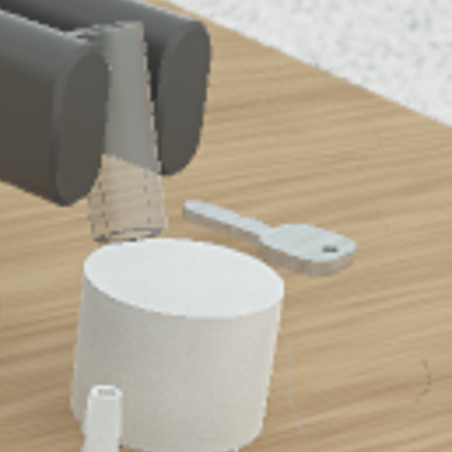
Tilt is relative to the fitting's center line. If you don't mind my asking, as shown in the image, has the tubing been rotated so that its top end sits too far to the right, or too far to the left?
Its top end sits 14° too far to the left.

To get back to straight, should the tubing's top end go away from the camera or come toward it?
Toward

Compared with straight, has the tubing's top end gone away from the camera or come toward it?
Away
